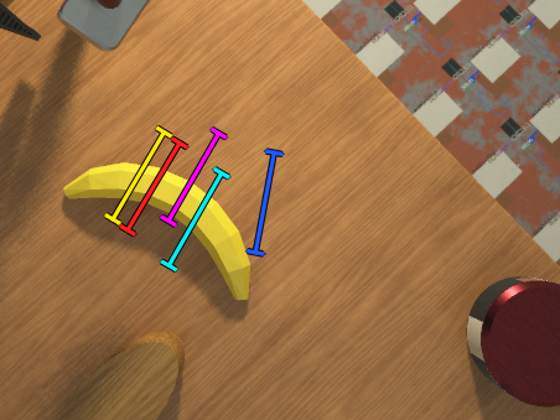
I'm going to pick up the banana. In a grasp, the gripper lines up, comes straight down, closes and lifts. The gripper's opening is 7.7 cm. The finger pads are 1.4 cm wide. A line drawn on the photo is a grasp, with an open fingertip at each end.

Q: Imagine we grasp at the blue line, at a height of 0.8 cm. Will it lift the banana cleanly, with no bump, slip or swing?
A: No.
